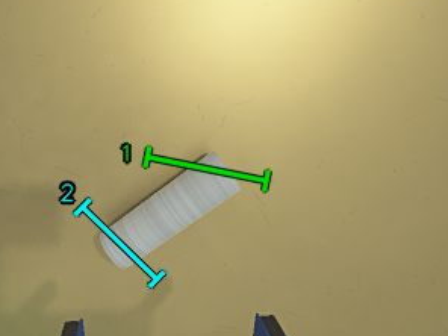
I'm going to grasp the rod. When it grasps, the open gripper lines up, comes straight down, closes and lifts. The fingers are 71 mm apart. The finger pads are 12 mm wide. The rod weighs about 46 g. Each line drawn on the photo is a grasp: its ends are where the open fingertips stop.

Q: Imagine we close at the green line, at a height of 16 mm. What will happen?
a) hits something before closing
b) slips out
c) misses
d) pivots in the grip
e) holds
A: b
